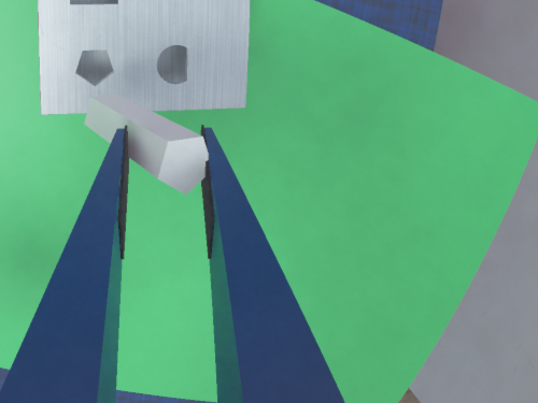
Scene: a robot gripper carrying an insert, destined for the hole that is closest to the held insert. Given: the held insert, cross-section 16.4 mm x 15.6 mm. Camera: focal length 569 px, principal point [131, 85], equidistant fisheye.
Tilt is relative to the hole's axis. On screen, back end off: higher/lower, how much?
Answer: Higher, 3.3°
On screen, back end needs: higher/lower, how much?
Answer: Lower, 3.3°
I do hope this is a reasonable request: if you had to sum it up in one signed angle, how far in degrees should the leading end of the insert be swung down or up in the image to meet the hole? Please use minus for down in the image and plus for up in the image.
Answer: +3.3°
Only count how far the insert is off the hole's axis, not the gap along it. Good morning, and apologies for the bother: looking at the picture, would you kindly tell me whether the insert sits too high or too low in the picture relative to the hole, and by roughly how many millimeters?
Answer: Too low, by 10.3 mm
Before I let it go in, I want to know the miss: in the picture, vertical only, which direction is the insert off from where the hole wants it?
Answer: Down
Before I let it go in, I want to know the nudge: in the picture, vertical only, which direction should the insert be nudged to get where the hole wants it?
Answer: Up
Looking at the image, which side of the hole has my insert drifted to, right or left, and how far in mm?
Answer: Right, 0.9 mm
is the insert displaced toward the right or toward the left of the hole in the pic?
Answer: toward the right
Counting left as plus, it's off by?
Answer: -0.9 mm
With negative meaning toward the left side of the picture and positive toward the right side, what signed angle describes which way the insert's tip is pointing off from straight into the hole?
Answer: -13.8°
